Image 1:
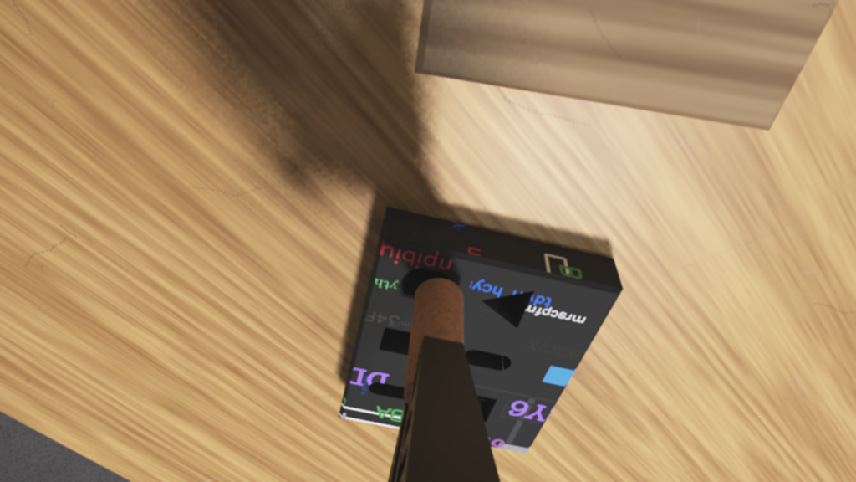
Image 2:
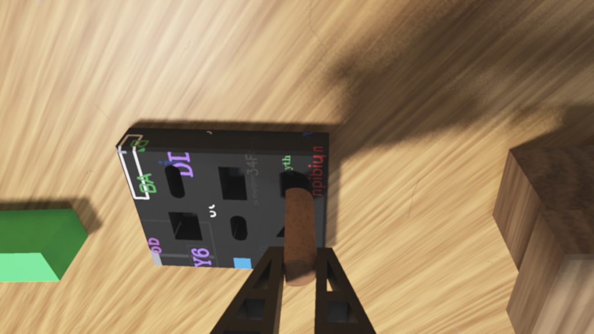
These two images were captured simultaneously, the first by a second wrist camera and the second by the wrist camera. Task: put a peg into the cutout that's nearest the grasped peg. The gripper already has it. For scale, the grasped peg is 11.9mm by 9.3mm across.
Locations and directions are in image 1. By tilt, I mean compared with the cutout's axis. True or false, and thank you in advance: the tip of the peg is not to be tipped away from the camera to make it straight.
True
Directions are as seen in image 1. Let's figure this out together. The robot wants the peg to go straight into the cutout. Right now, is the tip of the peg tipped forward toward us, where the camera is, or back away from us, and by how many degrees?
Back away from us, 4 degrees.
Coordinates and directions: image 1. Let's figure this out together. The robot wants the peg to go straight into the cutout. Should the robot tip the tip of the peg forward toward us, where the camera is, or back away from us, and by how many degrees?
Forward toward us, 4 degrees.
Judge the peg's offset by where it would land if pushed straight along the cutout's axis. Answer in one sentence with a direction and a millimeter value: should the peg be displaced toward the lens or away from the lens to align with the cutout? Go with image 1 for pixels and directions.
It should be displaced 1.2 mm away from the lens.
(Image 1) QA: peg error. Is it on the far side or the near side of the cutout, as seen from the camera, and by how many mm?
Near side, 1.2 mm
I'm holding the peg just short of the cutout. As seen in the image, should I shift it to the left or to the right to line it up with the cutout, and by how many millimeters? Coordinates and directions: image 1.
To the left, 3.4 mm
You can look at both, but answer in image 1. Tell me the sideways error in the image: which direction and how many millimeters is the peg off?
Right, 3.4 mm
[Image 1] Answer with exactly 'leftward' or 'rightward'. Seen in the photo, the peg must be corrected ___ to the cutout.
leftward
